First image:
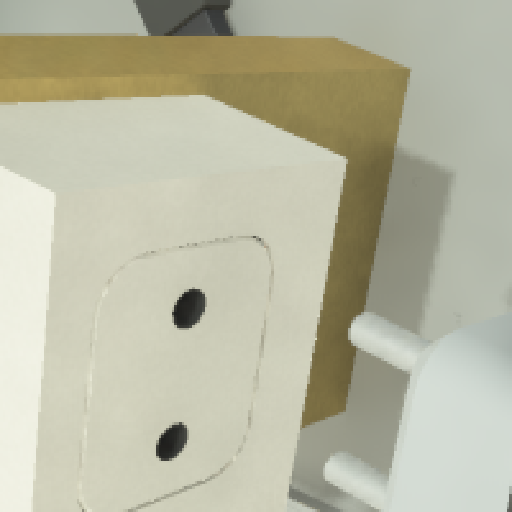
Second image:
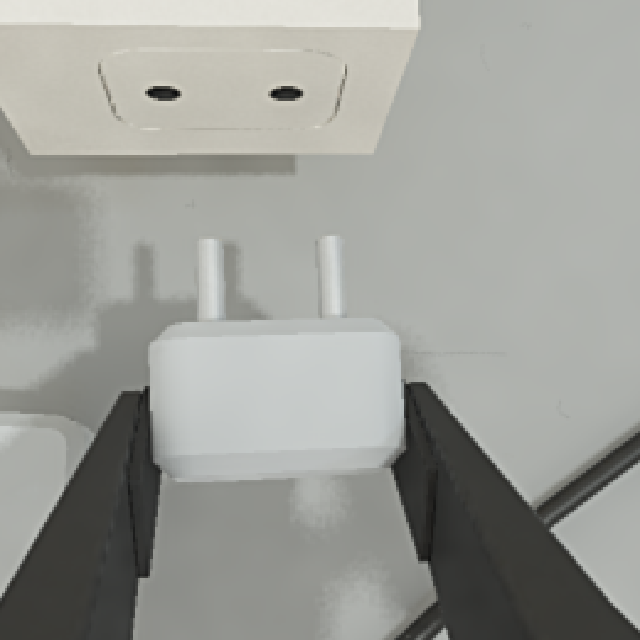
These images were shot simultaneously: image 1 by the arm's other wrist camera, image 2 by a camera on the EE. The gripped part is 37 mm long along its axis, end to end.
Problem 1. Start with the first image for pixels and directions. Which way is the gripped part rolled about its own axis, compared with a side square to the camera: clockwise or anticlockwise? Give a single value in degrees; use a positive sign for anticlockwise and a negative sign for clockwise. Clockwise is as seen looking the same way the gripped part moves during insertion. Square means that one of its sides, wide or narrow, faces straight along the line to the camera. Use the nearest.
31

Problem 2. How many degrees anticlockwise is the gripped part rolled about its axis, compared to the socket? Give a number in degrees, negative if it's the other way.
0

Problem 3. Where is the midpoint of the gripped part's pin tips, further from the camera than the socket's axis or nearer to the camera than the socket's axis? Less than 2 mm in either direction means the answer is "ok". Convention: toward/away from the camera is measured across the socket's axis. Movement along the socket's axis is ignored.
ok

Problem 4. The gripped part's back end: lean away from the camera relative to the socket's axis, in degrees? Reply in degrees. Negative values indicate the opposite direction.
-1

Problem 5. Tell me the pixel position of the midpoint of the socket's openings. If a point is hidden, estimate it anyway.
(180, 377)

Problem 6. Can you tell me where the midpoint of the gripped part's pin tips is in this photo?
(345, 397)

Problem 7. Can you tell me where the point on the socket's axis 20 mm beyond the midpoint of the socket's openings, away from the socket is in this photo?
(301, 443)

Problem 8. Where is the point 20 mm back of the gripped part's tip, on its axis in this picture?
(476, 466)

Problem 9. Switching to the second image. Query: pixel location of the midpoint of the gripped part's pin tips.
(269, 238)

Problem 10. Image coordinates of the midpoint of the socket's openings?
(225, 93)

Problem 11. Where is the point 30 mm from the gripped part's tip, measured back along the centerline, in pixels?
(277, 427)

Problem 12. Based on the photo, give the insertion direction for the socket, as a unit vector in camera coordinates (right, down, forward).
[-0.04, -0.99, 0.11]

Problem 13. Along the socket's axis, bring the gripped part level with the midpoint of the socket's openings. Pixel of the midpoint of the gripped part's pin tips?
(264, 105)

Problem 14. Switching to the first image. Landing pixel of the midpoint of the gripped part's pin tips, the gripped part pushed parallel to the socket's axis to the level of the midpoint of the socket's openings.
(210, 327)
